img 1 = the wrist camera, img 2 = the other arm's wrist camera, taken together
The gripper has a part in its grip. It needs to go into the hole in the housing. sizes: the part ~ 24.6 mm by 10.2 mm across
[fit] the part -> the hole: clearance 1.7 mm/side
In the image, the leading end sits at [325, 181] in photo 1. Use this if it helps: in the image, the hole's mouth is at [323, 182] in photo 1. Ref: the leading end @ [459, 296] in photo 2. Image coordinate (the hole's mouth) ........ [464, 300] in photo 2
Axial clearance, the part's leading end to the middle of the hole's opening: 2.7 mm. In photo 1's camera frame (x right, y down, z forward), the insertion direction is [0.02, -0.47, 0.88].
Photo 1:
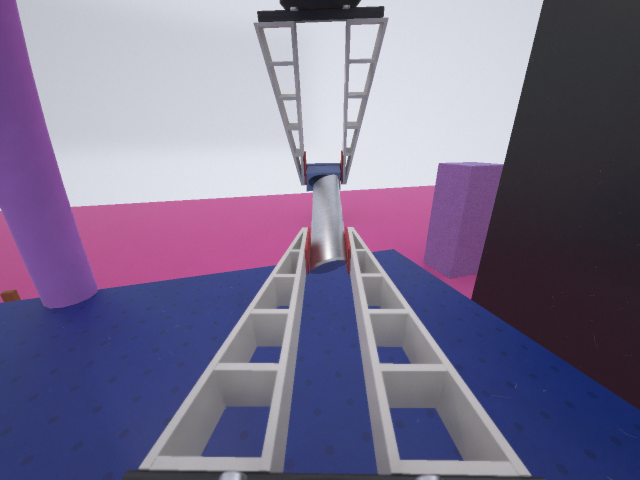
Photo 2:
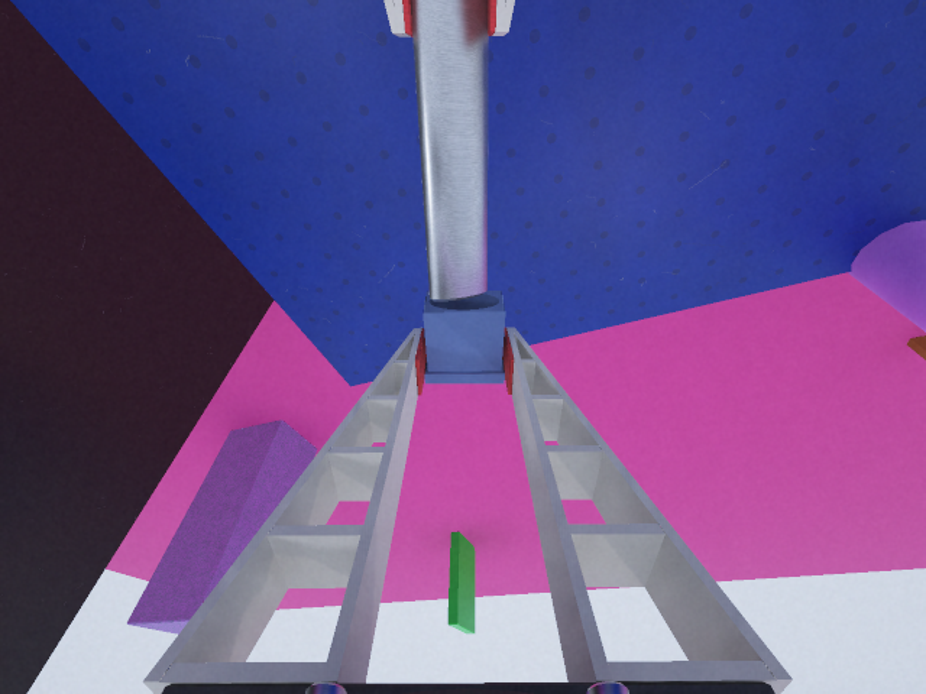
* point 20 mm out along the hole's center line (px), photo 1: [323, 188]
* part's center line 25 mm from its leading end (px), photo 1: [325, 195]
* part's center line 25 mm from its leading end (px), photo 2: [457, 230]
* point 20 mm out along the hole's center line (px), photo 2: [463, 253]
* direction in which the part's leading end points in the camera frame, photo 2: [0.02, 0.91, 0.42]
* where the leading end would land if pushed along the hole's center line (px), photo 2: [459, 302]
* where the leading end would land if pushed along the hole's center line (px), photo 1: [325, 180]
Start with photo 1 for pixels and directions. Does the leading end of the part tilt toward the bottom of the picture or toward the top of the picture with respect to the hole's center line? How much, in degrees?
up, 12°
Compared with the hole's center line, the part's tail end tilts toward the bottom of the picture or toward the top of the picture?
down
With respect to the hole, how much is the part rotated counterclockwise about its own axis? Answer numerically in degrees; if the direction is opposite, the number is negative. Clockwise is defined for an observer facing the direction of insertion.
26
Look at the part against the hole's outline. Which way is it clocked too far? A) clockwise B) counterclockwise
B
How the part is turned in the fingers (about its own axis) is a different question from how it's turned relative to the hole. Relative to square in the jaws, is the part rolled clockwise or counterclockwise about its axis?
counterclockwise
